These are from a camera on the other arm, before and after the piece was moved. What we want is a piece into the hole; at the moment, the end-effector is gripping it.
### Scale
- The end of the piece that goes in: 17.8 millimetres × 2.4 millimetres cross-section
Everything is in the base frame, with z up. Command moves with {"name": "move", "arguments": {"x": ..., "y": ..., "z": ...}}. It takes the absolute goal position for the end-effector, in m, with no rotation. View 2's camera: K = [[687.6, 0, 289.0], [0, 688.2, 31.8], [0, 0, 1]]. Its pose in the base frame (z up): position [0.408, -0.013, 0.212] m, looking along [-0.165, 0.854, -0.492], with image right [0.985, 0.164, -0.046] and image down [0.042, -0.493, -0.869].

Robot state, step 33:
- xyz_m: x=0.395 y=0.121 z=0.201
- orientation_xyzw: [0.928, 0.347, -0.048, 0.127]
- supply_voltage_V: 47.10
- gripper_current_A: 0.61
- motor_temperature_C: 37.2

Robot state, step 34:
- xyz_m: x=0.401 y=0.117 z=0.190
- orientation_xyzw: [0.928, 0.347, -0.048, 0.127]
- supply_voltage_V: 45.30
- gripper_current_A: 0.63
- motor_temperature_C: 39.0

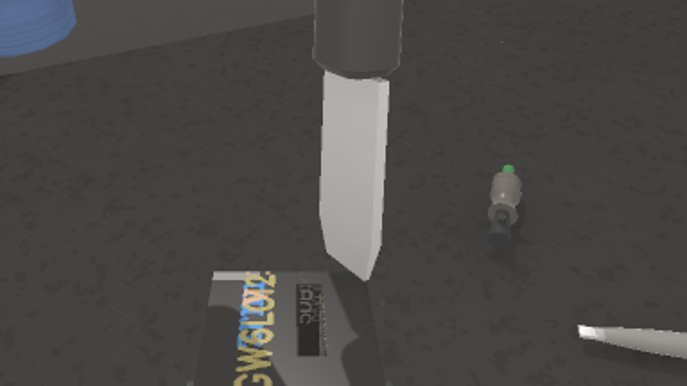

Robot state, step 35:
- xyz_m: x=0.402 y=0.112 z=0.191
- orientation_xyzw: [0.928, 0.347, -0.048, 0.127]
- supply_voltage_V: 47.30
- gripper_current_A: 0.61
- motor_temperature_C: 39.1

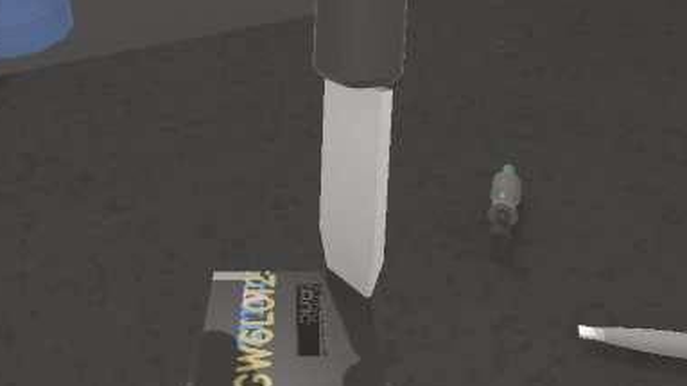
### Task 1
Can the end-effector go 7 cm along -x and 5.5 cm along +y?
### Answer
{"name": "move", "arguments": {"x": 0.332, "y": 0.167, "z": 0.191}}
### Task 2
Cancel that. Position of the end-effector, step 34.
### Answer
x=0.401 y=0.117 z=0.190
